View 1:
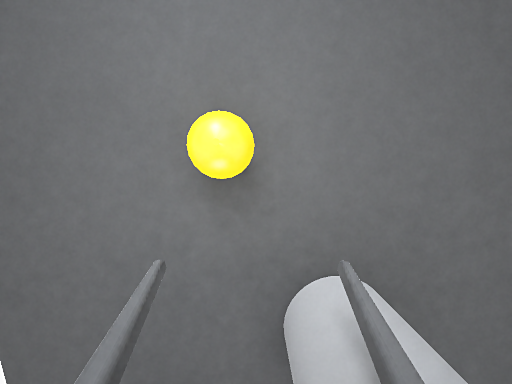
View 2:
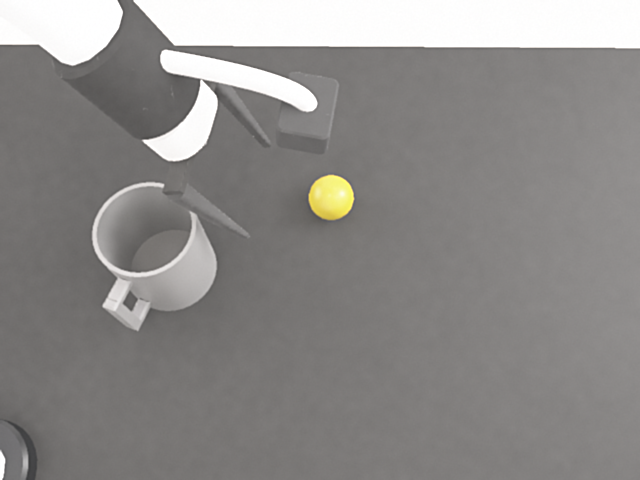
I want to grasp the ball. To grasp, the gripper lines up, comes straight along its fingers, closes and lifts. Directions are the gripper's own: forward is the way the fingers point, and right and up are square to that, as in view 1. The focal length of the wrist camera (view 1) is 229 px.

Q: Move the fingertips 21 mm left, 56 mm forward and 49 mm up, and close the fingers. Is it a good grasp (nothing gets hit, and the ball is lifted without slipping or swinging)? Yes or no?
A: Yes

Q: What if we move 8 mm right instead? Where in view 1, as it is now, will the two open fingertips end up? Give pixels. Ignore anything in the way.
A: (180, 263) and (353, 264)

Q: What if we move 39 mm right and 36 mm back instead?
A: (233, 334) and (461, 334)

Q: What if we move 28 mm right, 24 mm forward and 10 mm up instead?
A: (221, 222) and (374, 224)

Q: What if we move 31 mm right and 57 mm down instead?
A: (229, 324) and (368, 324)

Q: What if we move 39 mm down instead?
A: (177, 308) and (325, 308)

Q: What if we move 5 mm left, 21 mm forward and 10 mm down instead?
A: (171, 249) and (316, 250)

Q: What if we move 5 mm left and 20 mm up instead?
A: (147, 235) and (336, 236)
